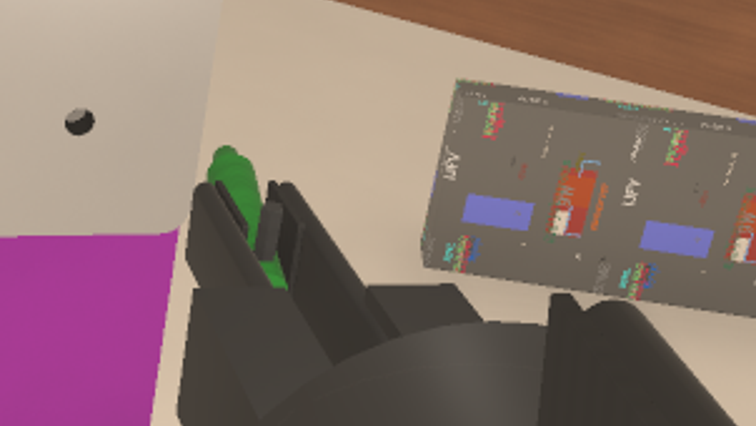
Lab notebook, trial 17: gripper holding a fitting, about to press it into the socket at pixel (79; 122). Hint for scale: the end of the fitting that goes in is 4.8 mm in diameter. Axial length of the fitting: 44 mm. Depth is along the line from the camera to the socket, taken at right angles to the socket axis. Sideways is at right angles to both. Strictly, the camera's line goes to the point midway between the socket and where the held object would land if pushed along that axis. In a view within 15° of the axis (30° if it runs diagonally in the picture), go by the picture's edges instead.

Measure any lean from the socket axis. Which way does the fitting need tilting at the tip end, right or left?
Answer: Left

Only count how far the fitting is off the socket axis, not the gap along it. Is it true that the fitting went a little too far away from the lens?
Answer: Yes

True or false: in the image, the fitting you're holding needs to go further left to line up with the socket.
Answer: True
